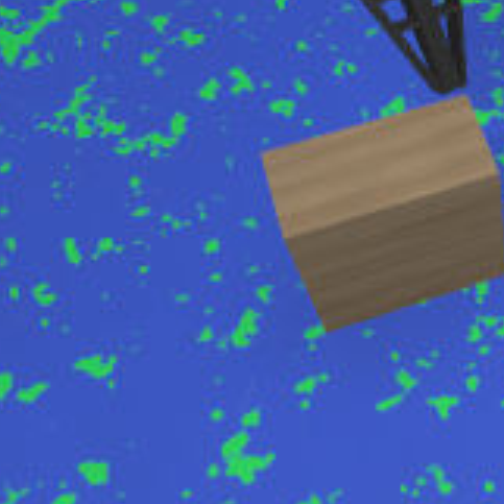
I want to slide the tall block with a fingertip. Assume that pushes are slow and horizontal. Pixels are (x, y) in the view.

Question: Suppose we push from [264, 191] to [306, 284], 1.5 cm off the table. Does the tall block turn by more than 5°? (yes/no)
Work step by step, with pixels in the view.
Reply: In the view, it goes mostly down.
The center of mass is at [393, 218]. Projected to the push's height, it's at [400, 244].
The push's line passes left of the center of mass.
Pushing down, left of the center of mass, turns it counterclockwise.
Answer: yes
